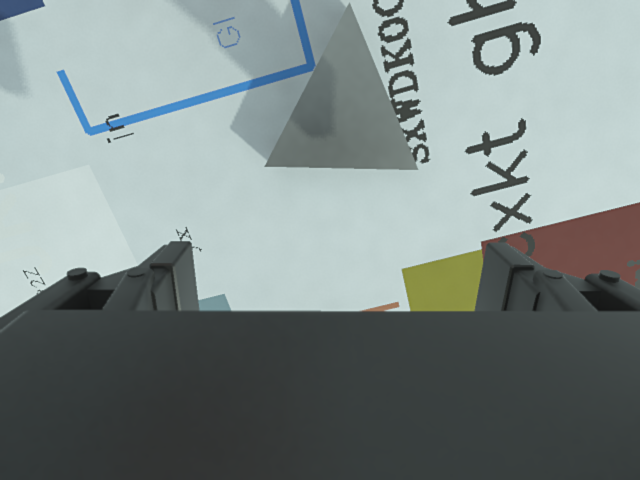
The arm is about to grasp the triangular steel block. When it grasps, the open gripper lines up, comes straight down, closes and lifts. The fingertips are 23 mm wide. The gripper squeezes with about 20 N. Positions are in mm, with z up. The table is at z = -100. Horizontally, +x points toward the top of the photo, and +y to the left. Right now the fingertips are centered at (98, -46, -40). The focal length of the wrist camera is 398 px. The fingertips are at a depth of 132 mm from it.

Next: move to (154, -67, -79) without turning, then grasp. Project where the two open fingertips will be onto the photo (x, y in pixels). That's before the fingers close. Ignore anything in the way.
(265, 92) and (518, 95)

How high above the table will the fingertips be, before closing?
21 mm

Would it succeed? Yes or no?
No
